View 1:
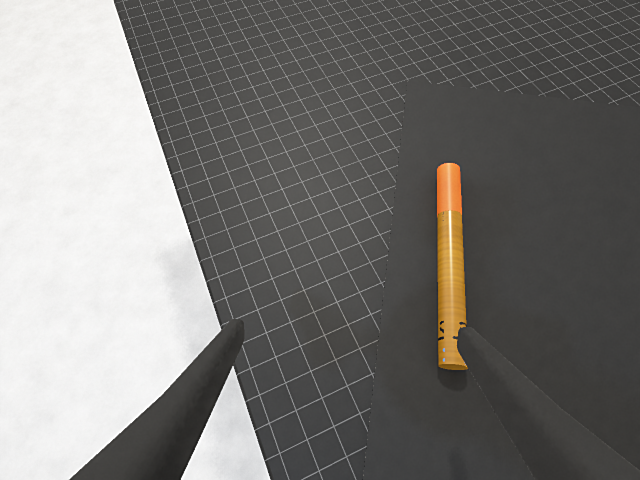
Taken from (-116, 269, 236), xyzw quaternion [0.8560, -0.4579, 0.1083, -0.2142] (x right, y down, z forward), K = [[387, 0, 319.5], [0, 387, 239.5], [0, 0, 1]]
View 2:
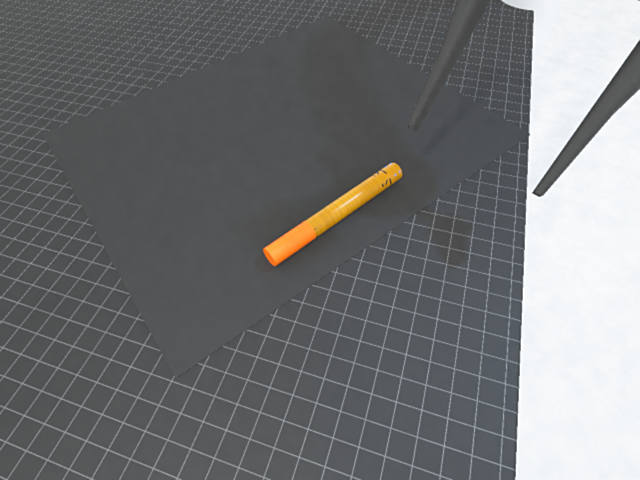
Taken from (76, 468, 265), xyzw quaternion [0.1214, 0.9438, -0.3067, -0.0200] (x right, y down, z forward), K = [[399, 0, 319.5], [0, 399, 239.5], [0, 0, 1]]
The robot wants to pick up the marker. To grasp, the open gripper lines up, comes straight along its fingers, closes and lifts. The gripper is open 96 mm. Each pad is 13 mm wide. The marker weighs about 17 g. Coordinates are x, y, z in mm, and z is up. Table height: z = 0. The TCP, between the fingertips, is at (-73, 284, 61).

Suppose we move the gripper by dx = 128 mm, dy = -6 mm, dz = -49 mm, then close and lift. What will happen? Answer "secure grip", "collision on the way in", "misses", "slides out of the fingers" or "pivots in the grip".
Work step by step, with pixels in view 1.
Open fingertips: (381, 200) and (522, 204)
Their height above the table: 12 mm
Way in: clear.
The fingers overlap it by 10 mm from their tips.
Width at the pads: 15 mm
Once gripped, the pads press on it about 15° from head-on.
Weight: about 17 g
Center of mass: (450, 255)
The pads can hold that.
Answer: secure grip

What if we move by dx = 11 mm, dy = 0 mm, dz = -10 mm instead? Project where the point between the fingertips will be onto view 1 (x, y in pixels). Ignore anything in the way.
(360, 321)

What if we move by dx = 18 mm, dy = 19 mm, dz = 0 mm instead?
(336, 282)

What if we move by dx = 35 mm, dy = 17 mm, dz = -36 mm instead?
(353, 283)

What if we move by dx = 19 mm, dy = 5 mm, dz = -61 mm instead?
(353, 328)

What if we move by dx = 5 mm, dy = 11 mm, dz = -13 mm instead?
(335, 320)

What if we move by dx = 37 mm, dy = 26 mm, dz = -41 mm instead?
(341, 275)

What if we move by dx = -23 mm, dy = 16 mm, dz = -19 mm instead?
(294, 366)

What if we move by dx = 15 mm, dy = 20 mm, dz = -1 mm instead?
(330, 286)
